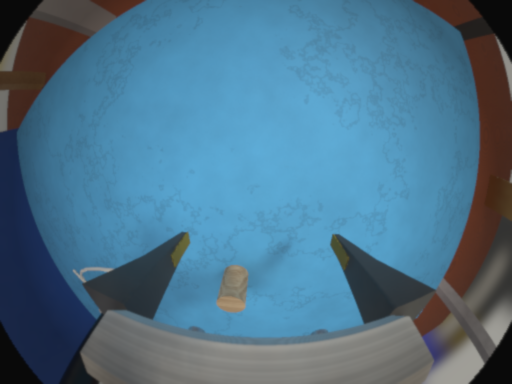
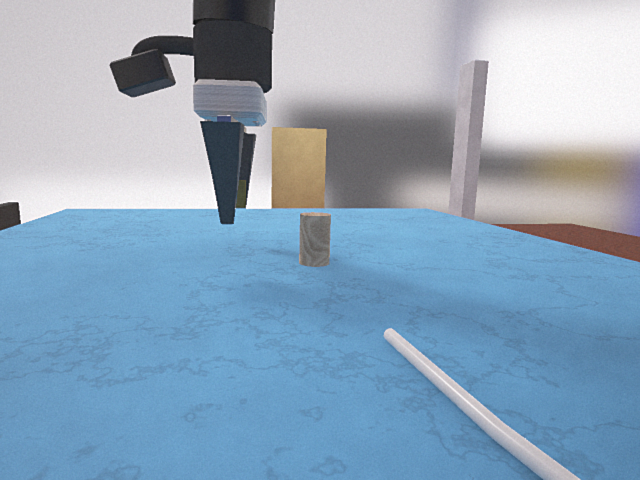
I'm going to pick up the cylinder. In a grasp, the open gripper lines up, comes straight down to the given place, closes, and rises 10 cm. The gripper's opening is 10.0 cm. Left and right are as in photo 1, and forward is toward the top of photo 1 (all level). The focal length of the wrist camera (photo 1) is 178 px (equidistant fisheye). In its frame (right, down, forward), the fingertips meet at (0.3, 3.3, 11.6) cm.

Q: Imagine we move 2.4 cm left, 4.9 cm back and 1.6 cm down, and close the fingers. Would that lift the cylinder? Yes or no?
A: No

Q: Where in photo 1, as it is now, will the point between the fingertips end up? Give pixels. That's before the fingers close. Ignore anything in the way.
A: (232, 274)

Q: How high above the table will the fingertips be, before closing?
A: 2.0 cm

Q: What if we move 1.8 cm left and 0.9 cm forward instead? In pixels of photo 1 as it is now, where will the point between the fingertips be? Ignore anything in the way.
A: (233, 228)

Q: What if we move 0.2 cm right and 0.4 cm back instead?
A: (262, 245)
